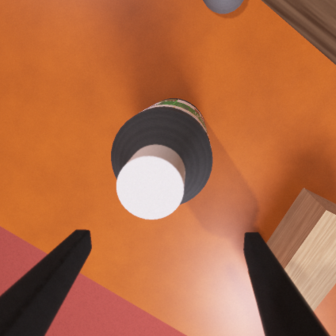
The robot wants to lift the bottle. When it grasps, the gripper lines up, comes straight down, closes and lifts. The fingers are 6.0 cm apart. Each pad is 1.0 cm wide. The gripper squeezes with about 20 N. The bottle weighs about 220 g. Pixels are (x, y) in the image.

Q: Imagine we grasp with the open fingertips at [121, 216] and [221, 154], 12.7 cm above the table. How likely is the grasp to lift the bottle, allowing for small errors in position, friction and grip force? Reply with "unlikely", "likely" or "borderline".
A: borderline
